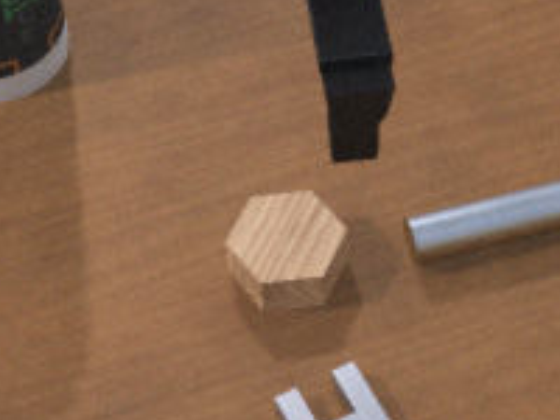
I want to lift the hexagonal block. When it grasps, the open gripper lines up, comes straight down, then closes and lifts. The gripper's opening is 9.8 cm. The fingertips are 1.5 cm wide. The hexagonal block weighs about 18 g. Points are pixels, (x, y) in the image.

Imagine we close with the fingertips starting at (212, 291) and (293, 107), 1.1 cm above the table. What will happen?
A finger catches its edge, and pushes it aside.
